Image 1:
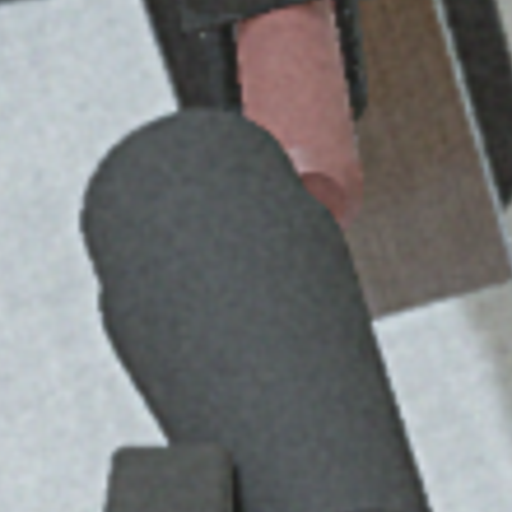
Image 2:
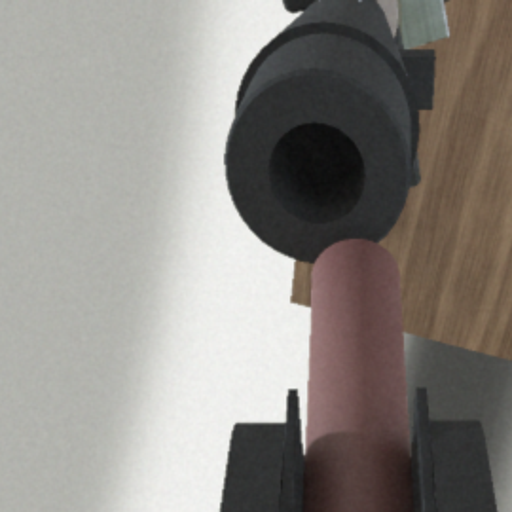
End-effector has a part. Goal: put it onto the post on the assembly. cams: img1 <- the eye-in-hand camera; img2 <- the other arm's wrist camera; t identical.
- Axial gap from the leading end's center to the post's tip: 1.3 mm
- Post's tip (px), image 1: [310, 203]
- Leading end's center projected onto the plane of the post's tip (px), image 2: [316, 184]
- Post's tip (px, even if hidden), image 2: [355, 269]
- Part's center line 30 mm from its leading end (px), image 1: [304, 460]
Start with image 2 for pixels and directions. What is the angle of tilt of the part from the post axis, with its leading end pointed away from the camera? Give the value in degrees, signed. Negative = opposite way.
-10
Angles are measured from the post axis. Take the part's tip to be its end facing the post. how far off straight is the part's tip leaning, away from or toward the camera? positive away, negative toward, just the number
-10°
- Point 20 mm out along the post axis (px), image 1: [333, 367]
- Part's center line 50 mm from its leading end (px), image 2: [350, 21]
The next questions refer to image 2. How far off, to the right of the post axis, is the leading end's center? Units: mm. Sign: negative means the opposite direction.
-3.1
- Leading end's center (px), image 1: [189, 206]
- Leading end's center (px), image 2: [317, 175]
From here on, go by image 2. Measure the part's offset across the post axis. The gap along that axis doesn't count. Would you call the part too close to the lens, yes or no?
Yes
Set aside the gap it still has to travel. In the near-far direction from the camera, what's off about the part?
It's too near the camera.
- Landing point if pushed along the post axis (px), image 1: [188, 196]
